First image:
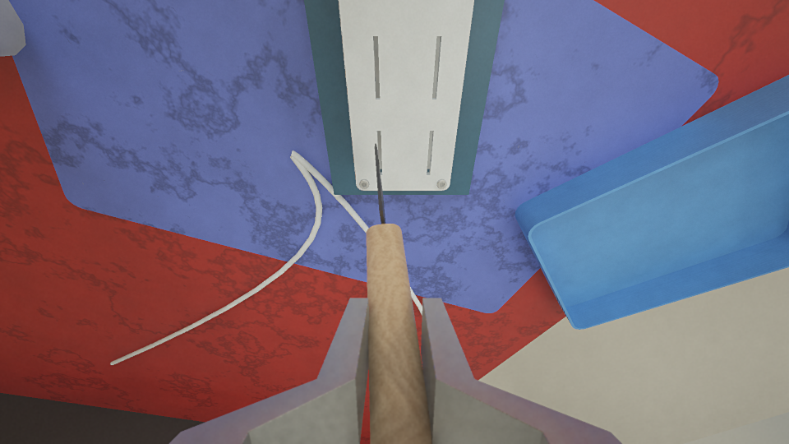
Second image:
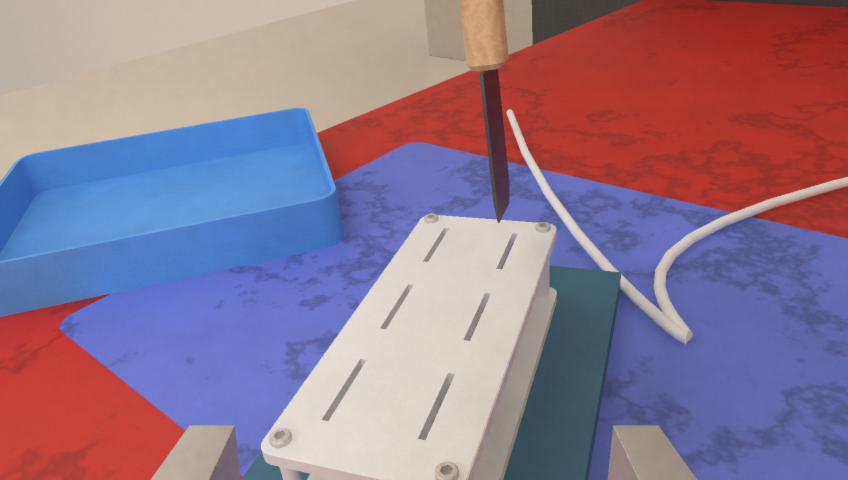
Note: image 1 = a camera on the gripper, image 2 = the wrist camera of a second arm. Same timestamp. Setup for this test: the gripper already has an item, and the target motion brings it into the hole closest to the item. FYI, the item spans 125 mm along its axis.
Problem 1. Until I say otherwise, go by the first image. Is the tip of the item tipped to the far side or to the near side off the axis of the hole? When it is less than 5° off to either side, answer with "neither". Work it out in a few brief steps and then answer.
If it were straight, the item would be seen about 24° from end-on
It's seen about 31° from end-on
Its rear end leans 31 - 24 = 7° to the far side, so its tip points to the near side
=> Near side

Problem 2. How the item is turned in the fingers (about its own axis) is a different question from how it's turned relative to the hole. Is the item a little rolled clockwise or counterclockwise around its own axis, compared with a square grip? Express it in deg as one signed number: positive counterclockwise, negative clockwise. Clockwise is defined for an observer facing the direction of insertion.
+4

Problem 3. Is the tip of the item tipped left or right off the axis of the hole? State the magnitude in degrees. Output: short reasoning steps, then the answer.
Tip at (378, 162)
50 mm back along its center line: (383, 227)
If it were straight, that would be at (371, 215)
The difference has a component of 13.7 px right
At about 2.5 px/mm, that's 13.7 / 2.5 = 5.5 mm
Its rear end leans asin(5.5 / 50) = 6° that way, so its tip points left
=> Left, 6°

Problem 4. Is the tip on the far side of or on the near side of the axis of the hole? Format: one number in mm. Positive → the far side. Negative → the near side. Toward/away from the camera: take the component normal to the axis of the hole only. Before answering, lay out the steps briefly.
The first image: tip at (378, 162), hole at (379, 154)
The second image: tip at (503, 212), hole at (507, 250)
Let g be the gap along the axis, d the offset away from the first image's camera, and s the offset to the right in the first image
s ≈ -0.3 mm
In the first image it looks 4.7 mm out along the axis: 0.38 g + 0.92 d = 4.7
In the second image it looks 14.8 mm out along the axis: 0.86 g + 0.47 d + 0.2 s = 14.8
Solving: g = 18.7 mm, d = -2.6 mm
=> -2.6

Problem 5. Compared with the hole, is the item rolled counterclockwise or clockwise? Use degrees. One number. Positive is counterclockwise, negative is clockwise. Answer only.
+4

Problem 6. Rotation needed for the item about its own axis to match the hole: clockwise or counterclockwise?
Clockwise

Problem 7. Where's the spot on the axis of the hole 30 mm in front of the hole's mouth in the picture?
(377, 176)

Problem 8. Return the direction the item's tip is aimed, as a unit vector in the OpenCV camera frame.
[-0.09, -0.69, 0.72]

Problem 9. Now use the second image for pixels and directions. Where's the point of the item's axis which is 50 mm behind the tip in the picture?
(490, 81)

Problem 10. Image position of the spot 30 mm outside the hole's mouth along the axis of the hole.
(504, 182)

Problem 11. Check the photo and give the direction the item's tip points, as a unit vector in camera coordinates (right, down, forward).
[0.14, 0.93, 0.35]

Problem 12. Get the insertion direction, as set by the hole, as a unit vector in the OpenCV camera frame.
[0.10, 0.87, 0.49]

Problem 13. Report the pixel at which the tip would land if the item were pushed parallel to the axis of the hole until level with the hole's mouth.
(505, 254)

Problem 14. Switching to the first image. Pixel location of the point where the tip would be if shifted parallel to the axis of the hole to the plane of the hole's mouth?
(379, 149)

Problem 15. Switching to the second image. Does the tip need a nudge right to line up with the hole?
Yes
